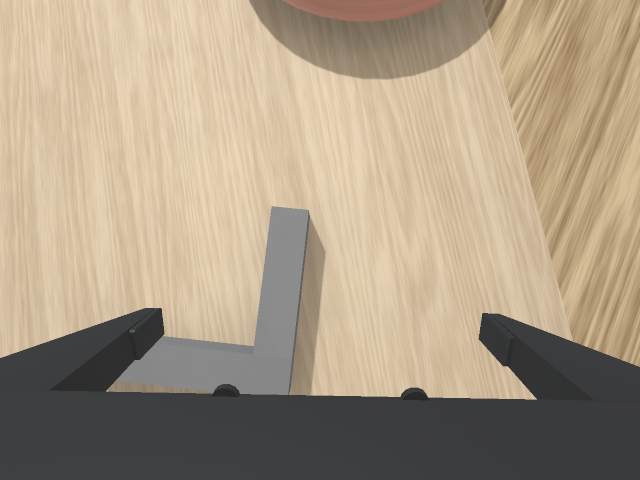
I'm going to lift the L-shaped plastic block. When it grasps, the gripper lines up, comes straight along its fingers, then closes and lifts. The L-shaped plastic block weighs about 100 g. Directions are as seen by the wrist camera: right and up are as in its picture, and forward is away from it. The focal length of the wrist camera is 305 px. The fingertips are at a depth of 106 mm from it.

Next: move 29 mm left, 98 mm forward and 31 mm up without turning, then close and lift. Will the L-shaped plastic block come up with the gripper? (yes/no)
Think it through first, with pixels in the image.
Open fingertips: (195, 235) and (359, 238)
Their height above the table: 14 mm
Way in: clear.
The fingers overlap it by 8 mm from their tips.
Width at the pads: 24 mm
Once gripped, the pads press on it head-on.
Weight: about 100 g
Center of mass: (231, 327)
The pads can hold that.
Answer: yes
